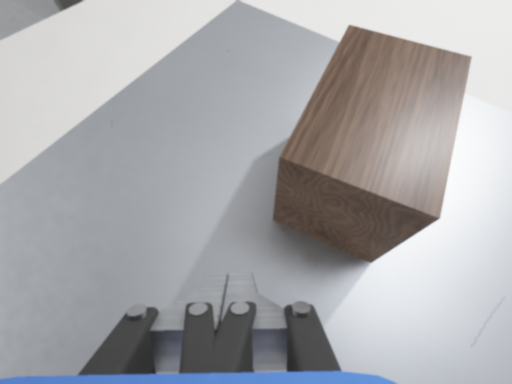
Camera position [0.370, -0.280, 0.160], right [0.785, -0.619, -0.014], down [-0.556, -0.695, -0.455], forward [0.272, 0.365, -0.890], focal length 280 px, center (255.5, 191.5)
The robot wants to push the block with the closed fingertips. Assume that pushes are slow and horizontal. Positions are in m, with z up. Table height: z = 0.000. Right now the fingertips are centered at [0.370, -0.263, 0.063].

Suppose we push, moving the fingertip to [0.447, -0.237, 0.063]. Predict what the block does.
It slides, and turns clockwise by about 10° (seen from above).

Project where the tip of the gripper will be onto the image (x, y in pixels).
[336, 124]

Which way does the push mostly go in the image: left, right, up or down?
up
